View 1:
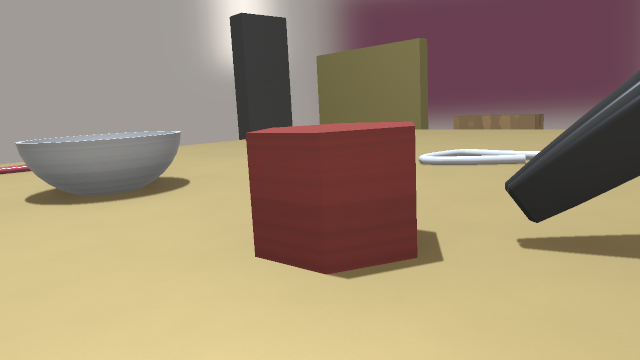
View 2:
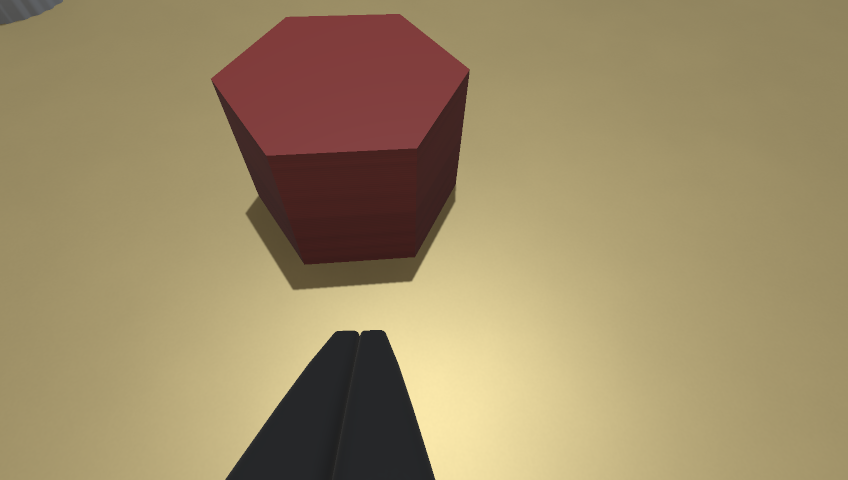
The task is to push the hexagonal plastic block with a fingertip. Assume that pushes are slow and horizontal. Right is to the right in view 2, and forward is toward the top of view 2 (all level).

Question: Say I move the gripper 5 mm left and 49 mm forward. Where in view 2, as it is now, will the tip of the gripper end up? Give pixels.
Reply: (355, 189)

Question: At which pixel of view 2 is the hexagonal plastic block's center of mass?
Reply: (352, 139)

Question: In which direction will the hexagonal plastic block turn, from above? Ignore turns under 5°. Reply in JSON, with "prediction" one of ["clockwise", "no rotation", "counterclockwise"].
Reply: {"prediction": "no rotation"}

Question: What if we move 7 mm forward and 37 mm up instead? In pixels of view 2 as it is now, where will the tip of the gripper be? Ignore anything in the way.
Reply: (345, 233)

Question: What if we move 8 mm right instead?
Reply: (399, 357)

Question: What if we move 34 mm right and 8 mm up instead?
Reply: (521, 344)

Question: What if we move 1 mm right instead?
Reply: (364, 357)

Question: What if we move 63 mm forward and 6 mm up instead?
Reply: (377, 137)
